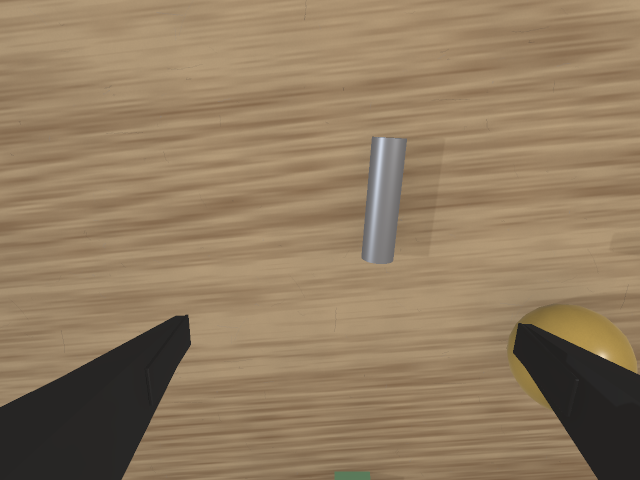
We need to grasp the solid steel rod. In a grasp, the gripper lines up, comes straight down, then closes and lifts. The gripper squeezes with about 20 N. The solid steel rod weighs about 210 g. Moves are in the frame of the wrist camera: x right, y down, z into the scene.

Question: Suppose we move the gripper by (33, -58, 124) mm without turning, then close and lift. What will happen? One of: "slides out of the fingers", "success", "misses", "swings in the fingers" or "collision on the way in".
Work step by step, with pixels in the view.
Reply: Open fingertips: (306, 195) and (466, 198)
Their height above the table: 3 mm
Way in: clear.
The fingers overlap it by 18 mm from their tips.
Width at the pads: 20 mm
Once gripped, the pads press on it head-on.
Weight: about 210 g
Center of mass: (383, 200), 1 mm horizontally from the middle of where it's gripped
The pads can hold that.
Answer: success

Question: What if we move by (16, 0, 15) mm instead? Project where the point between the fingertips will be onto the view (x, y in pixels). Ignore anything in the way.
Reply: (394, 323)

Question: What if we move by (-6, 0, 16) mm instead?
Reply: (331, 322)

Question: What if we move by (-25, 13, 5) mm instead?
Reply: (276, 367)

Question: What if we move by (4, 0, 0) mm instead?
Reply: (364, 333)

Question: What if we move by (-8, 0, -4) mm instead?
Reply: (327, 336)

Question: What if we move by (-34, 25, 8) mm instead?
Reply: (250, 400)

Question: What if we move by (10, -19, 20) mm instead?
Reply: (375, 268)
